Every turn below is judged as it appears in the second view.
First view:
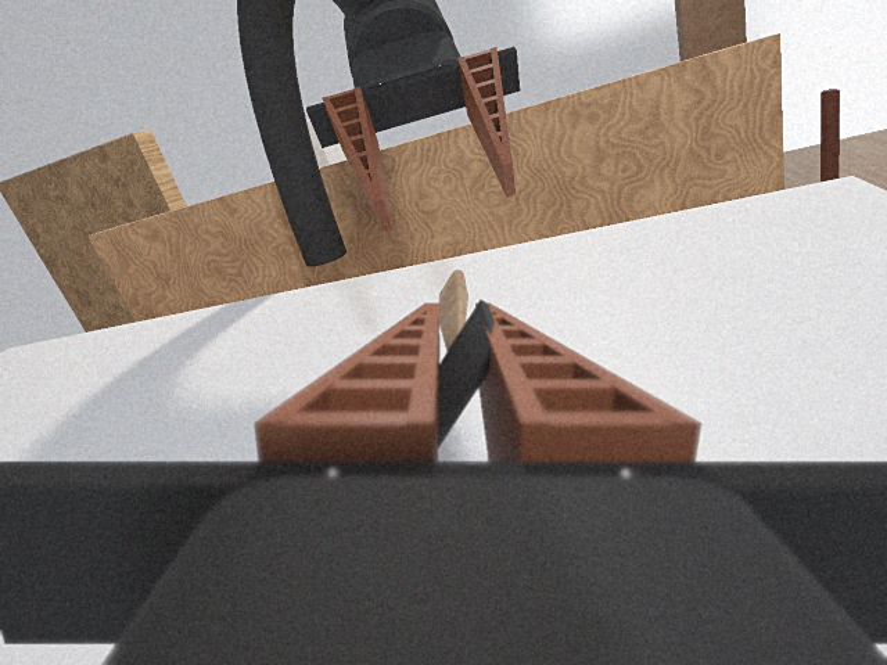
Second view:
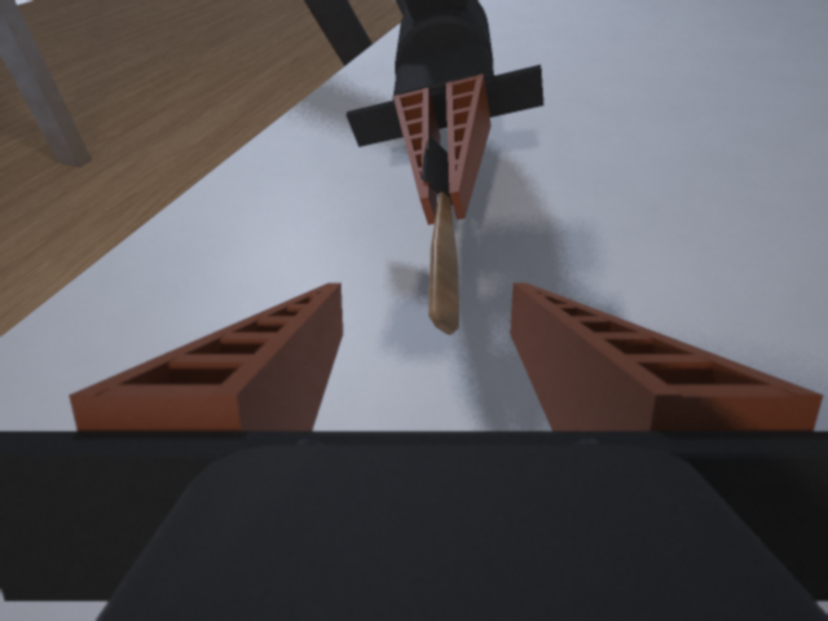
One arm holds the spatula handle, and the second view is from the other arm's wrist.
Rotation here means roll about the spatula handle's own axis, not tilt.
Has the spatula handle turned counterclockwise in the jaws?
Yes
